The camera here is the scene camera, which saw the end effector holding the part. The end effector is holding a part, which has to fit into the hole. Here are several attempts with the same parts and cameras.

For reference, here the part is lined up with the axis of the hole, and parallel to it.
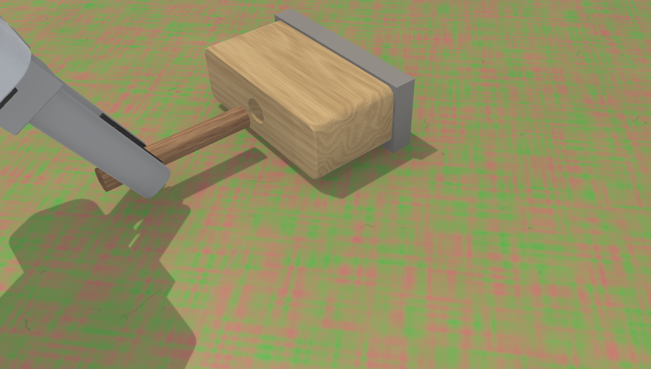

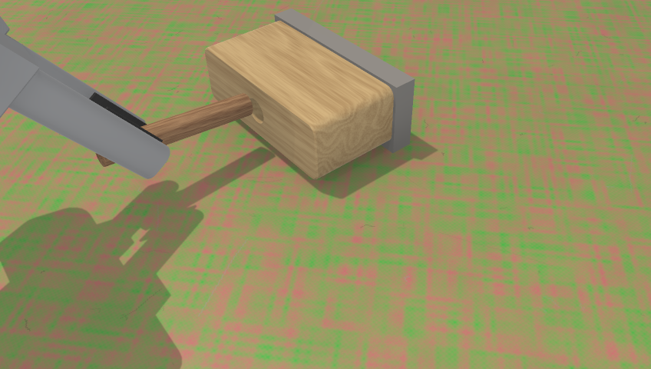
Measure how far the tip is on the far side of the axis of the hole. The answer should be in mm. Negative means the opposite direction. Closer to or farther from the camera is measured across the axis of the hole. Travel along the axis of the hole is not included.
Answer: -4.7

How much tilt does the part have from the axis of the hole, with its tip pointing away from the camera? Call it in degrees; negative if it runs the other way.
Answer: 6
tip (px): (246, 104)
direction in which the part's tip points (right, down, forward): [0.75, -0.35, 0.55]

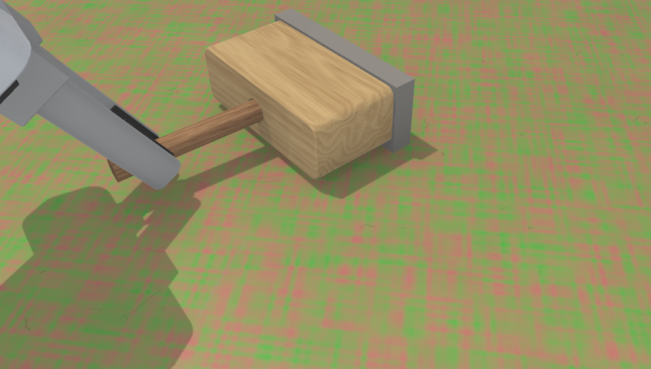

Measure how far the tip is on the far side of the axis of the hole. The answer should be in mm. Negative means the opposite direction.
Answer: -4.0

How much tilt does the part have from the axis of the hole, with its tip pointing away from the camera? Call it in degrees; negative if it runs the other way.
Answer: -4
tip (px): (257, 110)
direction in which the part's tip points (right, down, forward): [0.82, -0.41, 0.40]

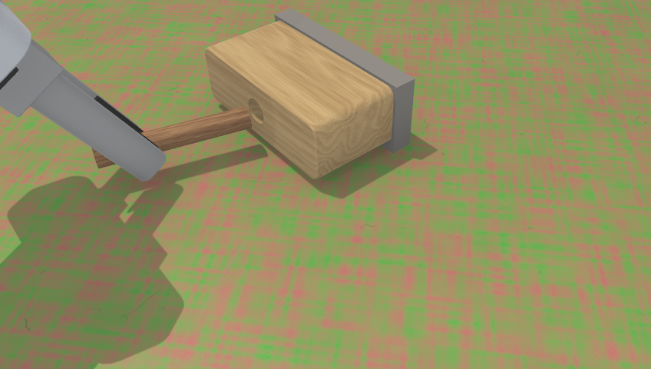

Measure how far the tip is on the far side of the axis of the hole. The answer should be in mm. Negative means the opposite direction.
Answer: 1.2

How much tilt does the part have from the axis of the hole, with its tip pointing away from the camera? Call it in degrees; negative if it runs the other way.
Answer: -13
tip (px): (248, 117)
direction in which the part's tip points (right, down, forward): [0.92, -0.28, 0.26]

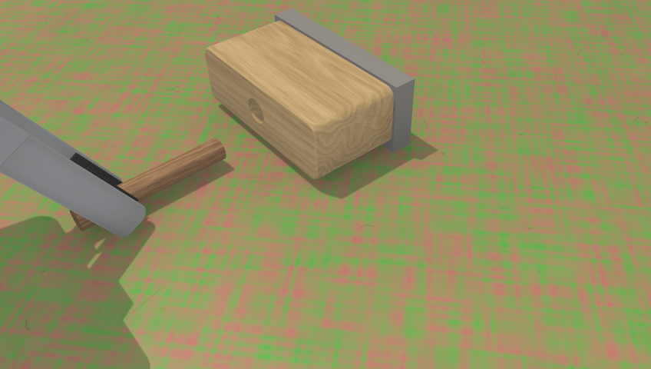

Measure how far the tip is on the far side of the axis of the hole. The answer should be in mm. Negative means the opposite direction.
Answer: 8.2

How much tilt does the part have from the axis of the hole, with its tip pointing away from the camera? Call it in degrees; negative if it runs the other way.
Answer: 2
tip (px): (219, 148)
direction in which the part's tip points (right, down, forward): [0.75, -0.44, 0.48]

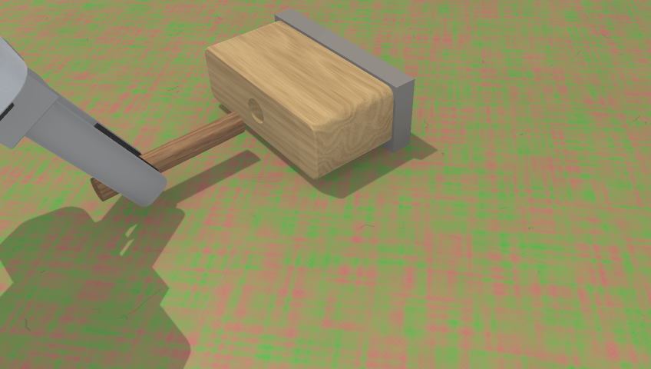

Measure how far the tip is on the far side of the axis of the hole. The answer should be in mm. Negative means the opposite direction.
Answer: 1.5

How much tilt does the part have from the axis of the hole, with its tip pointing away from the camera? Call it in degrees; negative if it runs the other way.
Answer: 1
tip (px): (238, 122)
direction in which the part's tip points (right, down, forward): [0.76, -0.44, 0.47]

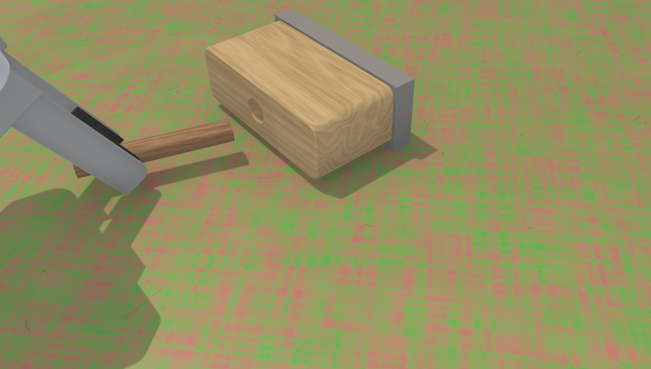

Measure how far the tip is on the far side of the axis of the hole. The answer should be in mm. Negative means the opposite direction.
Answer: 3.4

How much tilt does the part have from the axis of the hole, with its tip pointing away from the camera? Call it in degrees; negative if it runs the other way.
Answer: -15
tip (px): (231, 129)
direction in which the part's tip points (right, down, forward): [0.94, -0.25, 0.23]

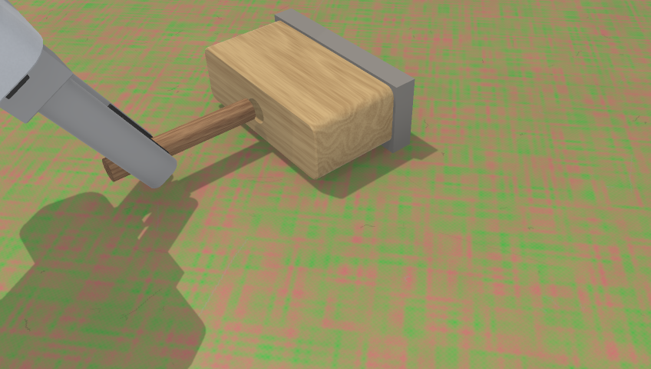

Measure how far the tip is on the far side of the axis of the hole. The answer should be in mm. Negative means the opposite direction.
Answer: 1.7

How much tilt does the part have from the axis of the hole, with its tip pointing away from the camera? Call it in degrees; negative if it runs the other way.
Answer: 0
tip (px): (249, 108)
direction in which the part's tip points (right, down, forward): [0.78, -0.42, 0.47]
